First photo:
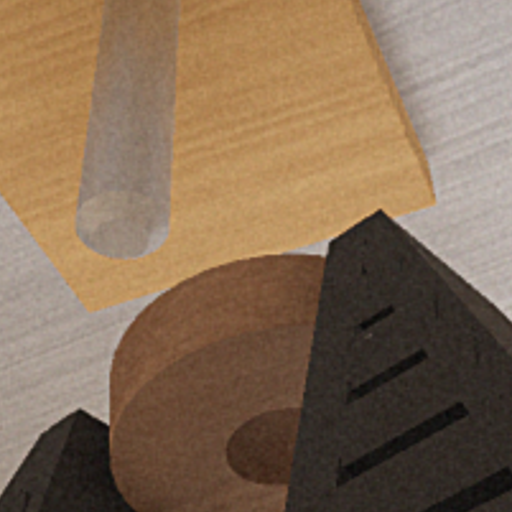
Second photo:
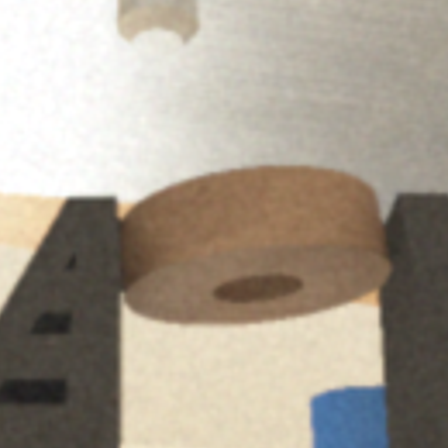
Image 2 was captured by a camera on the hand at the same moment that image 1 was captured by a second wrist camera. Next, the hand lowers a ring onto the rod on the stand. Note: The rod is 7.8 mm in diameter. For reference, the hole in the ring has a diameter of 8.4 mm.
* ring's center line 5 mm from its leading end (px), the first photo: (282, 425)
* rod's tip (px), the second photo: (157, 42)
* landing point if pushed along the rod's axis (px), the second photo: (241, 86)
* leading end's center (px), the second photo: (248, 215)
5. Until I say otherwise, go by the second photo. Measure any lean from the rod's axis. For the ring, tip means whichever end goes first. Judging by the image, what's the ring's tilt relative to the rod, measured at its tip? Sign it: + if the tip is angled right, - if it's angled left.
-4.5°
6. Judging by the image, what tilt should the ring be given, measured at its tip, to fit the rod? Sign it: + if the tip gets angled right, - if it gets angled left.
4.5°
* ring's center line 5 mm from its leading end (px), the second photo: (254, 267)
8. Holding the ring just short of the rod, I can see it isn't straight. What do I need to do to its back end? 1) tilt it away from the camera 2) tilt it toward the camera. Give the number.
2
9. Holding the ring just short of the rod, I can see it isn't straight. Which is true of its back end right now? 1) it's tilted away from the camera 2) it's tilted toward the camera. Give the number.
1
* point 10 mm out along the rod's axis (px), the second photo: (158, 140)
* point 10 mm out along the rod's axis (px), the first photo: (112, 331)
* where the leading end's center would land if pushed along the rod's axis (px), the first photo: (268, 243)
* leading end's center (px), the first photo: (274, 371)
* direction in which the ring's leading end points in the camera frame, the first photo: [-0.12, -0.60, 0.79]
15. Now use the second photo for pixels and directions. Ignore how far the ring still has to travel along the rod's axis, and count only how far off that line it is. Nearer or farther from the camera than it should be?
farther
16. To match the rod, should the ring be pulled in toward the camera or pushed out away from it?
Pulled in
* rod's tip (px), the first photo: (121, 239)
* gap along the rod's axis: 13.5 mm
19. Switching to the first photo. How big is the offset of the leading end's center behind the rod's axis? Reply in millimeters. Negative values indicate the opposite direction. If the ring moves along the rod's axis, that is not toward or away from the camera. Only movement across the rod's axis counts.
0.2
